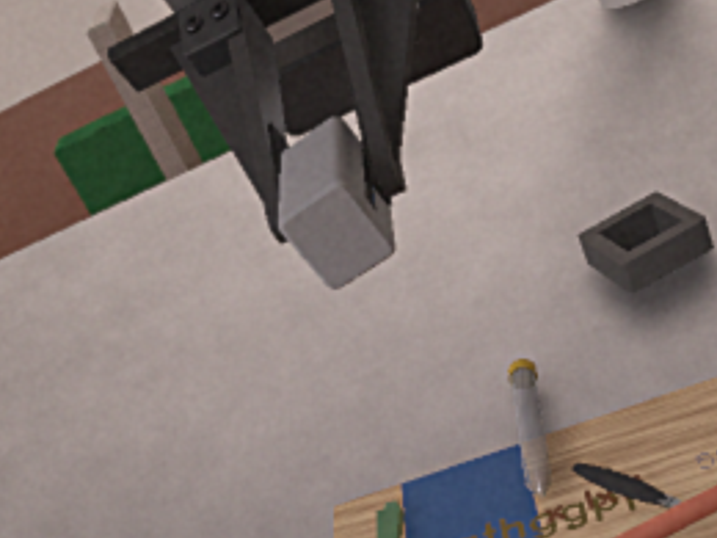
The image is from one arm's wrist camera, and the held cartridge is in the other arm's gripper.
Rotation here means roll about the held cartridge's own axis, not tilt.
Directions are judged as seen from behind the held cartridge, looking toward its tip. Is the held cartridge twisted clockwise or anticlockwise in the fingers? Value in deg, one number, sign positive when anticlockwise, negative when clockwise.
-10
